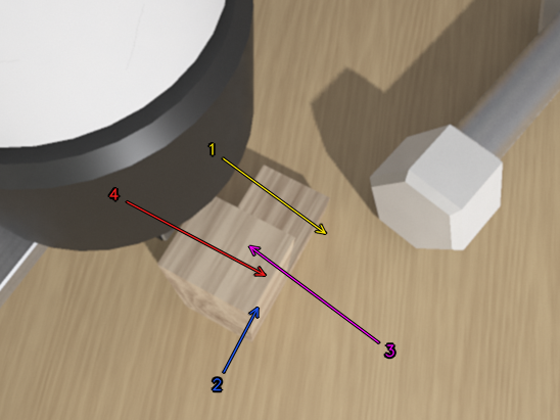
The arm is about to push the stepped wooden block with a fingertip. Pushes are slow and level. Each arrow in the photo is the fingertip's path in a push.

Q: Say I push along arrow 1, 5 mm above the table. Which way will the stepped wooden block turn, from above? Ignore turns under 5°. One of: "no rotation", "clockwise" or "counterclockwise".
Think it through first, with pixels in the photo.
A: The push goes from [223, 158] to [325, 233].
In the photo, it goes mostly right.
The center of mass is at [243, 263]. Projected to the push's height, it's at [244, 276].
The push's line passes above the center of mass.
Pushing right, above the center of mass, turns it clockwise.
Answer: clockwise
